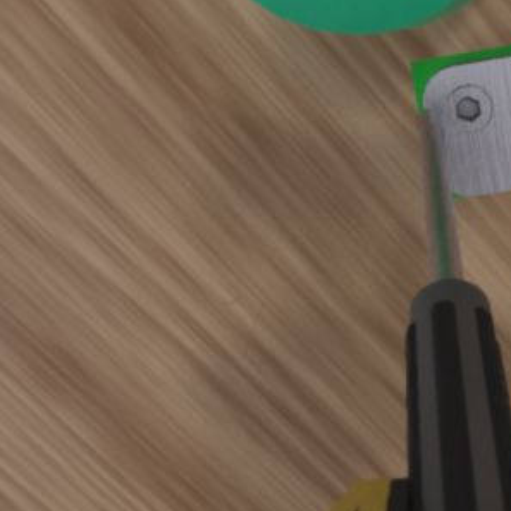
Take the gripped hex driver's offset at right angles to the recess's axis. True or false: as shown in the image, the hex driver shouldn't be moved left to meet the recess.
True

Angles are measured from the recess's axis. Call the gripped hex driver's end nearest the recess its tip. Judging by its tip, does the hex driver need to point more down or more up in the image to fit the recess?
down

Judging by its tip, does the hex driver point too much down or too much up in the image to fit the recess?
up

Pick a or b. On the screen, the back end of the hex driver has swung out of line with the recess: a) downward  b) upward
a

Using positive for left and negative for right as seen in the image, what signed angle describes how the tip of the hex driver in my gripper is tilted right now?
4.3°

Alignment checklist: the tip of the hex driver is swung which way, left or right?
left

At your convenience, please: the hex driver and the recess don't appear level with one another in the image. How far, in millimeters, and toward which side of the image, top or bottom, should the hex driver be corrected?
Toward the top, 1.9 mm

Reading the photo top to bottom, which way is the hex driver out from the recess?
Toward the bottom

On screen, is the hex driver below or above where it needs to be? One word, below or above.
below
